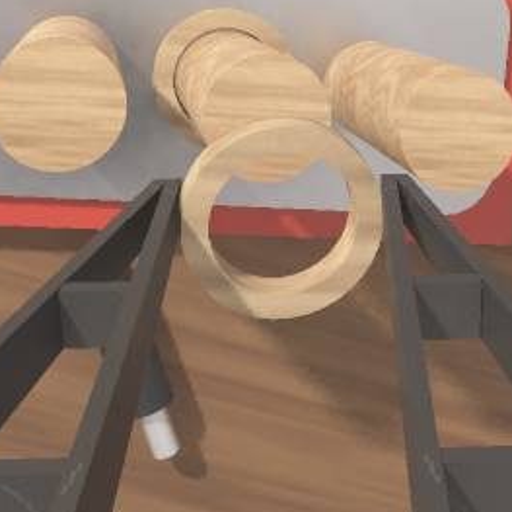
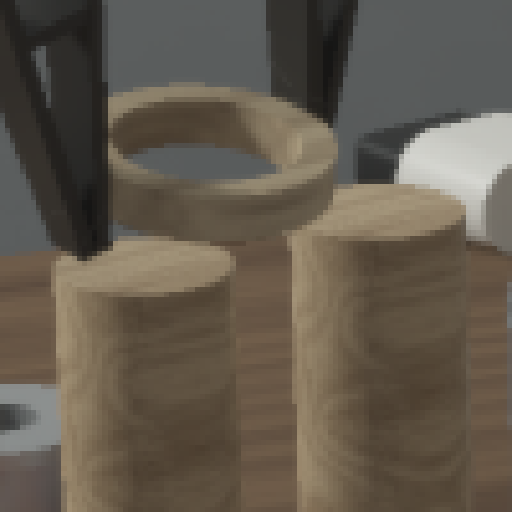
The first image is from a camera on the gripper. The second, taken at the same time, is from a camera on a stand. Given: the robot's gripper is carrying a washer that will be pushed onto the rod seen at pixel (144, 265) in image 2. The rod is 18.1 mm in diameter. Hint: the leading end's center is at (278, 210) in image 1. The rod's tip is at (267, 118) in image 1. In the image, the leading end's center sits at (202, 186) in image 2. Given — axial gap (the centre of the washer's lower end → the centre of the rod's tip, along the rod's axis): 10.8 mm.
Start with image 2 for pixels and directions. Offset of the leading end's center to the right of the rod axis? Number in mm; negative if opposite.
6
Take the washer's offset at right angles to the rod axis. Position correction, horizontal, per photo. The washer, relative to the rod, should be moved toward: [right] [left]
Left
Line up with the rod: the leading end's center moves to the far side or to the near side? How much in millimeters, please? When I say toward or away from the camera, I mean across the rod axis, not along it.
far side, 9 mm
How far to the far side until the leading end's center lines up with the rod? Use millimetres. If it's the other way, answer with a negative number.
9
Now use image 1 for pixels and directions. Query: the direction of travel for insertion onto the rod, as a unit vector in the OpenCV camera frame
[-0.23, -0.11, 0.97]
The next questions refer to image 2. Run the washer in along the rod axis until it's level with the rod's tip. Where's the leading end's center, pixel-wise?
(206, 291)
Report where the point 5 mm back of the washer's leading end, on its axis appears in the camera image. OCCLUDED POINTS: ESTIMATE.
(205, 140)
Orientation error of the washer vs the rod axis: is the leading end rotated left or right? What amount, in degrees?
left, 5 deg
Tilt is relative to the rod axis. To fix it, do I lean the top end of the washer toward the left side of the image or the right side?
Left side
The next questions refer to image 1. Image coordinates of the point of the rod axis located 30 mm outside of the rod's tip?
(307, 155)
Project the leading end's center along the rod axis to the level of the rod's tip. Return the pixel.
(265, 193)
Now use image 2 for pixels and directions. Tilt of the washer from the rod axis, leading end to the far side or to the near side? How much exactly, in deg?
far side, 7 deg
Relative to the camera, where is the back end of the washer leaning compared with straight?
Toward the camera
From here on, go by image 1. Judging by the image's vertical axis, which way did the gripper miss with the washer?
Down
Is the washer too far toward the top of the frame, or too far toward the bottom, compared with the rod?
Too far toward the bottom
